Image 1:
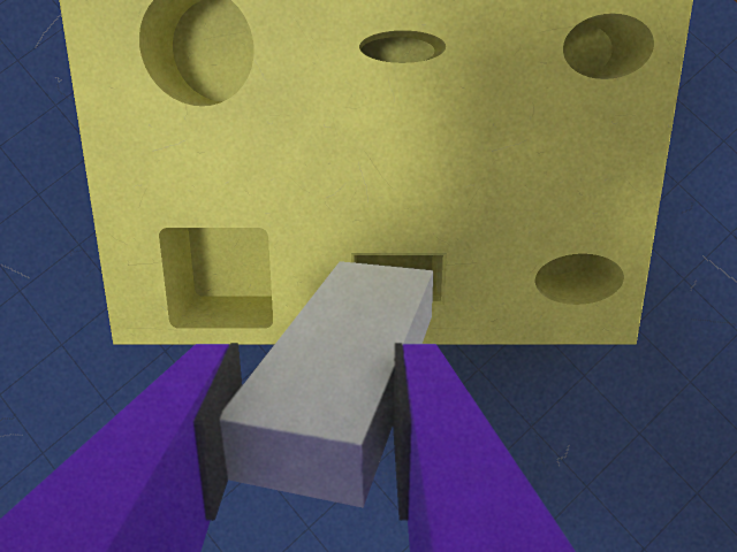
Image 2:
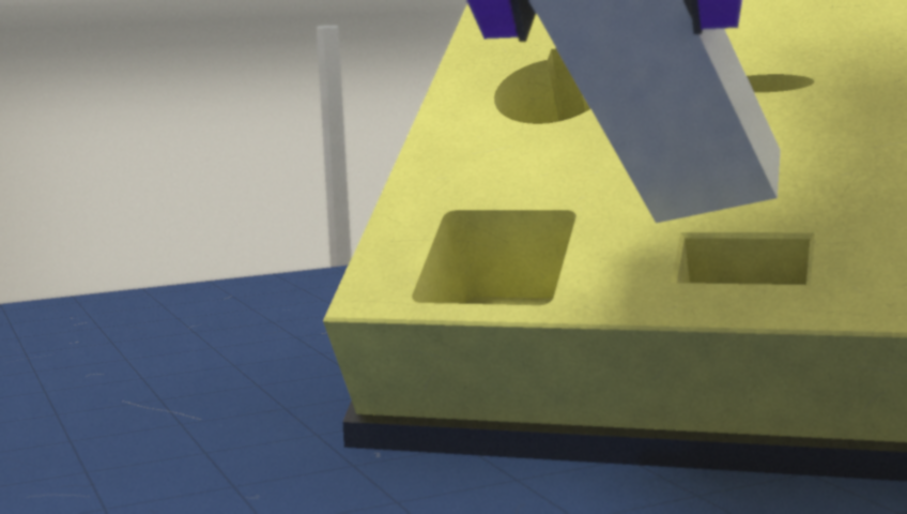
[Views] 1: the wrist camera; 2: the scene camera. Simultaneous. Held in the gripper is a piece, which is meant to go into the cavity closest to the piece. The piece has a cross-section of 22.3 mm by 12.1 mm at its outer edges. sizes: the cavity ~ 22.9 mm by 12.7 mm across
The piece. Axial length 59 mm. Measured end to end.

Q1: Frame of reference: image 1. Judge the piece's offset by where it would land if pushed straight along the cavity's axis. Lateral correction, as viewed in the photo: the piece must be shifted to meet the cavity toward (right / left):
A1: Right

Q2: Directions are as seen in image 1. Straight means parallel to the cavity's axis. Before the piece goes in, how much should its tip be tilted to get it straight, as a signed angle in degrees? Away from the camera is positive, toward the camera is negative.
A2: +5°

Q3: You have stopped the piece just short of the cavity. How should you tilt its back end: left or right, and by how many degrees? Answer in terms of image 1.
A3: Right, 16°

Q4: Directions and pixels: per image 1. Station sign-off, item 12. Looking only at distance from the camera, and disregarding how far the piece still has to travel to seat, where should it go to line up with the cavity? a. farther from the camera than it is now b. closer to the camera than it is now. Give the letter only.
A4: a

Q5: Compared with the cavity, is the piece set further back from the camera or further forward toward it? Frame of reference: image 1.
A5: Further forward
